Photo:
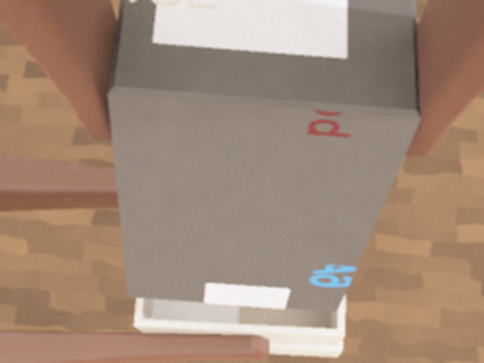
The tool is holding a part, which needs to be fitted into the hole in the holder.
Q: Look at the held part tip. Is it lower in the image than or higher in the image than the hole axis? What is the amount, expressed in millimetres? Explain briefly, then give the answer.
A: Leading end at (236, 242), hole at (242, 257)
Gap along the axis ≈ 22.0 mm
Pushed straight in, it lands at (239, 259)
Its miss has a component of 1.4 px down in the image
Scale that way ≈ 4.04 px/mm
Offset = 1.4 / 4.04 = 0.3 mm
Final answer: lower, 0.3 mm
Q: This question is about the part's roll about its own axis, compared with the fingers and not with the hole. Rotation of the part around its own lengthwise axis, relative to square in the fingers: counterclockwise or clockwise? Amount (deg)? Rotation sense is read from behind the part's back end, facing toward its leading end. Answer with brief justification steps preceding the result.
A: Across its leading end, its midline runs from (138, 235) to (333, 249)
Square in the fingers, that would run from (138, 235) to (333, 250)
So it's rolled about 0°
Final answer: 0°
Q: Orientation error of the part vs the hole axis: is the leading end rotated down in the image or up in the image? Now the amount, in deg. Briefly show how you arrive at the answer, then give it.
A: Leading end at (236, 242)
50 mm back along its center line: (254, 122)
If it were straight, that would be at (226, 189)
The difference has a component of 68.9 px up in the image
At about 5.54 px/mm, that's 68.9 / 5.54 = 12.4 mm
Its back end leans asin(12.4 / 50) = 14° that way, so its leading end points down in the image
Final answer: down, 14°
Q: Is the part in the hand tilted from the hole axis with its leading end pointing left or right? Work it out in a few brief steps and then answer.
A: Leading end at (236, 242)
50 mm back along its center line: (254, 122)
If it were straight, that would be at (226, 189)
The difference has a component of 27.1 px right
At about 5.74 px/mm, that's 27.1 / 5.74 = 4.7 mm
Its back end leans asin(4.7 / 50) = 5° that way, so its leading end points left
Final answer: left
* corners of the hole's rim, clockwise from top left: (151, 189), (341, 197), (337, 329), (141, 319)
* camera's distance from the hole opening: 23.6 cm
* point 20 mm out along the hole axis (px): (240, 242)
